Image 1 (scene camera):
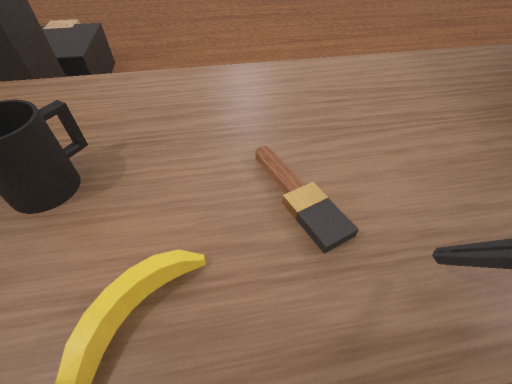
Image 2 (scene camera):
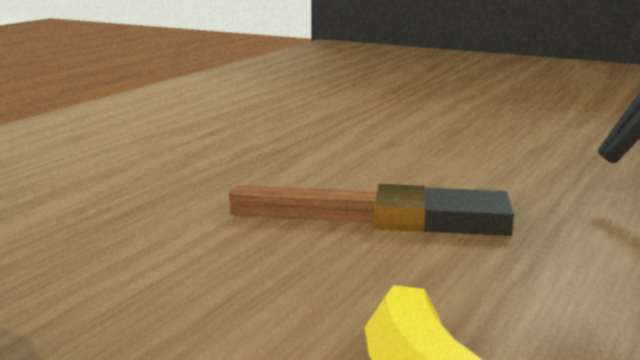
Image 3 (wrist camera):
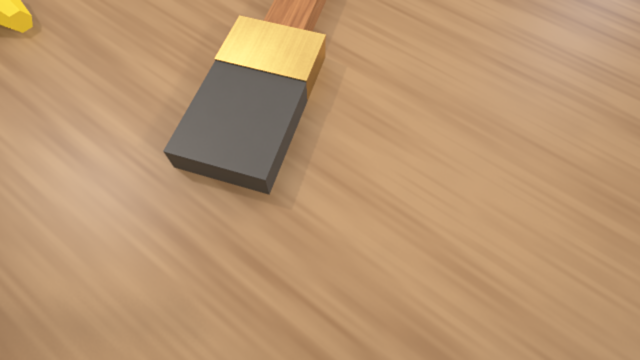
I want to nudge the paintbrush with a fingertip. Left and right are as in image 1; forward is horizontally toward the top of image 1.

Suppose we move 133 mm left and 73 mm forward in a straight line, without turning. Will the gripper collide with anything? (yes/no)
no
